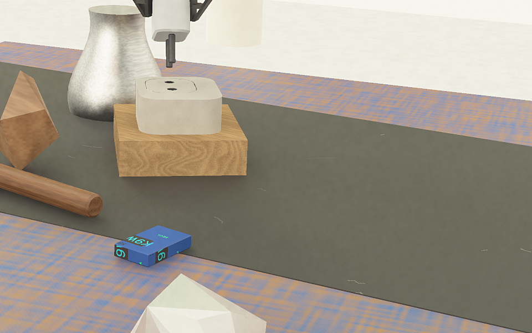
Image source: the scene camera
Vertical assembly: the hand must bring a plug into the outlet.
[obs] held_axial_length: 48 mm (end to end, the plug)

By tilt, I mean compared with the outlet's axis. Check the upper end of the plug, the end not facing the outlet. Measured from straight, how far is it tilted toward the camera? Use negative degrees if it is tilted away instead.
-21.1°
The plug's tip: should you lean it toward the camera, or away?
away
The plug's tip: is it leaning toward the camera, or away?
toward
